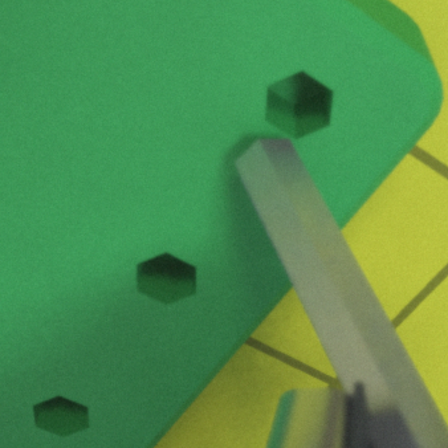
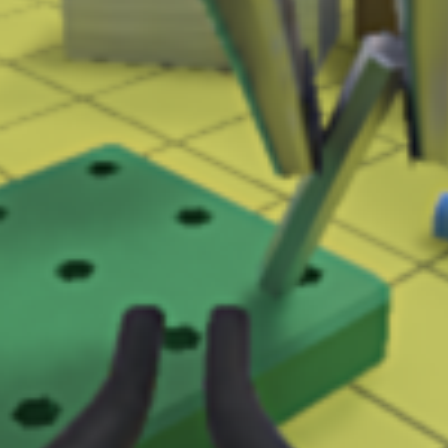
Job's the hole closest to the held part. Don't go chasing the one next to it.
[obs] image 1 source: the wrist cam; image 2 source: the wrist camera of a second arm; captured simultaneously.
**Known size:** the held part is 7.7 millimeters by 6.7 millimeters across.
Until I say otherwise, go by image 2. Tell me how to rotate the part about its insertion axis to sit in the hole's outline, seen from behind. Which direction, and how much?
Clockwise, 20.0 degrees

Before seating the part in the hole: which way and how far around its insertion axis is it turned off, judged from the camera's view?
counterclockwise 20.0°

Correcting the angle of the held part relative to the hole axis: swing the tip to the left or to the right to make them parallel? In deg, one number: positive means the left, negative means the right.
-16.9

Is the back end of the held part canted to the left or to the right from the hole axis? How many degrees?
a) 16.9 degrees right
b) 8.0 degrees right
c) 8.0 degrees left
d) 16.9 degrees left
a

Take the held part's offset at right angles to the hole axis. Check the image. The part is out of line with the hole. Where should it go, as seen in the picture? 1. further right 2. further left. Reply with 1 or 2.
1

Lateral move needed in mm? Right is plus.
5 mm

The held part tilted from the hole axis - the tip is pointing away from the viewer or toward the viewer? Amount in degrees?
Away, 20.1 degrees

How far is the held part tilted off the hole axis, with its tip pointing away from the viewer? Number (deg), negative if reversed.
+20.1

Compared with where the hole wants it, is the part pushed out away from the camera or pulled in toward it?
Pulled in

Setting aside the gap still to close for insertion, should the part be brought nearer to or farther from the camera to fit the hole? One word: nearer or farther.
farther
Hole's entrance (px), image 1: (299, 106)
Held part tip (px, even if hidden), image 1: (264, 158)
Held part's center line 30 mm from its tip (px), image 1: (375, 371)
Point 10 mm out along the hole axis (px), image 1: (302, 148)
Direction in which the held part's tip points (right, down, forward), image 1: [-0.42, -0.75, 0.52]
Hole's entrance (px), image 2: (301, 274)
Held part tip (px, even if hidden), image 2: (274, 282)
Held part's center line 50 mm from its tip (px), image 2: (373, 84)
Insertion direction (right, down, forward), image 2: [-0.01, 0.83, 0.56]
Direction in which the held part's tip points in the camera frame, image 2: [-0.30, 0.55, 0.78]
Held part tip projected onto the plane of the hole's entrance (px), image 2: (274, 289)
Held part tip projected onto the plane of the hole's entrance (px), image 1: (264, 152)

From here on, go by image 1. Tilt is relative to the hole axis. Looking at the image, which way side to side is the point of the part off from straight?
Left

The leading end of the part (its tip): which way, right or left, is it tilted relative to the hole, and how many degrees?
Left, 19.8°
